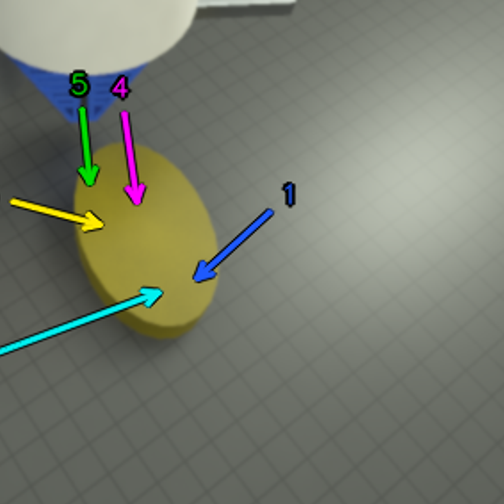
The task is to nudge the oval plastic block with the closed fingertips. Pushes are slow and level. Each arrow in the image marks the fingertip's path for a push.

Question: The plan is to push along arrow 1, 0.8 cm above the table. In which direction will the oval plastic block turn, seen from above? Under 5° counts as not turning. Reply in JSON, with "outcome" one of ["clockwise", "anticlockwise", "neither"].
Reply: {"outcome": "clockwise"}
